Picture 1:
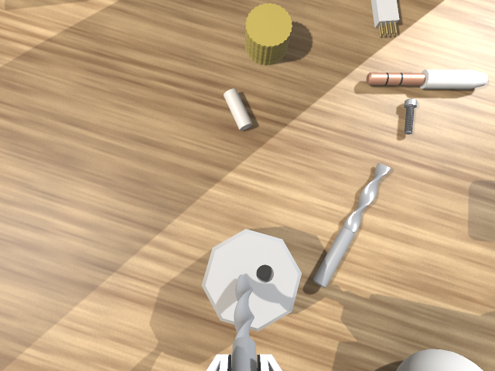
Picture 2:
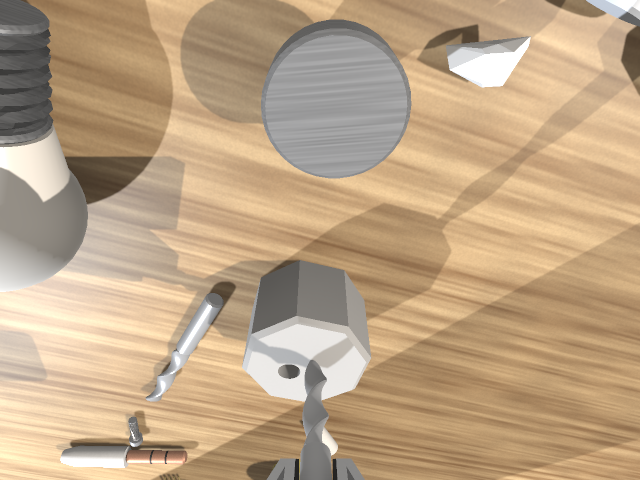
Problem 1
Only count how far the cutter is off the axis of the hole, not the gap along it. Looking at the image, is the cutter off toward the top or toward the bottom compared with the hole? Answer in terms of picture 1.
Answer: It's off toward the bottom of the image.

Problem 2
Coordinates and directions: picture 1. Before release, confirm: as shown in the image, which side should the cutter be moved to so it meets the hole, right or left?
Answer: Right

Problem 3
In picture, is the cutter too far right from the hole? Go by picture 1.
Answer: No

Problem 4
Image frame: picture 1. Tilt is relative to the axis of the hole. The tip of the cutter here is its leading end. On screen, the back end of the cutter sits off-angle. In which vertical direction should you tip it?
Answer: Up

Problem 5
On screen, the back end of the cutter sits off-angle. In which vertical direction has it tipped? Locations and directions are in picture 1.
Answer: Down

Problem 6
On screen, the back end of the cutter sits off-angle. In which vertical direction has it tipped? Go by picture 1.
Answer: Down
